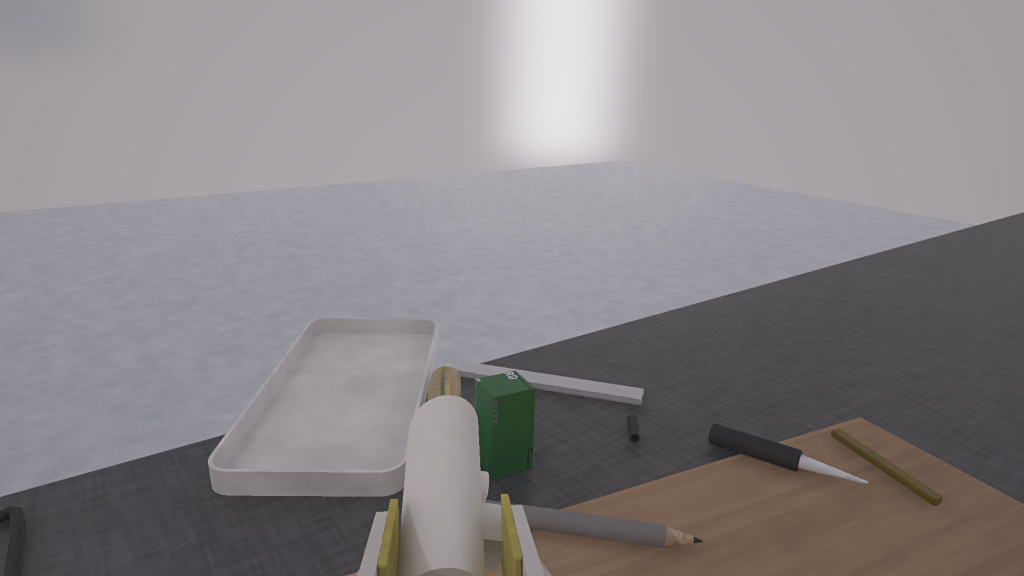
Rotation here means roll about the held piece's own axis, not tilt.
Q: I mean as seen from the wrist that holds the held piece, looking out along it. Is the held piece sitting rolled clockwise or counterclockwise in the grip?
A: Clockwise
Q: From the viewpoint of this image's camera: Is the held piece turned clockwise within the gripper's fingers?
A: Yes
